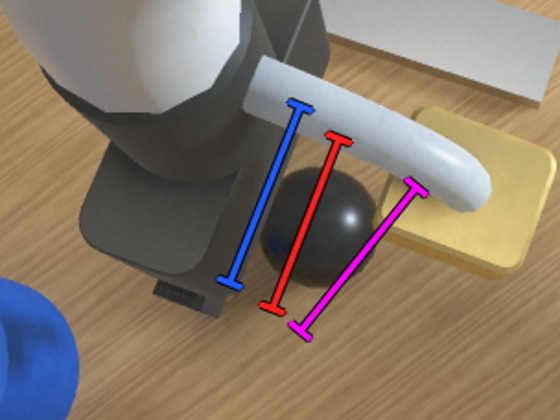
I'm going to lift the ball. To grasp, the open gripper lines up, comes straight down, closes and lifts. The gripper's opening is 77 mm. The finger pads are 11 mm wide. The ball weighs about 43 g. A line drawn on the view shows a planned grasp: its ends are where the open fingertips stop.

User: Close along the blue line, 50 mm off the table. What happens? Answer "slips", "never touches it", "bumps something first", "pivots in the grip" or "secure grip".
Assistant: never touches it
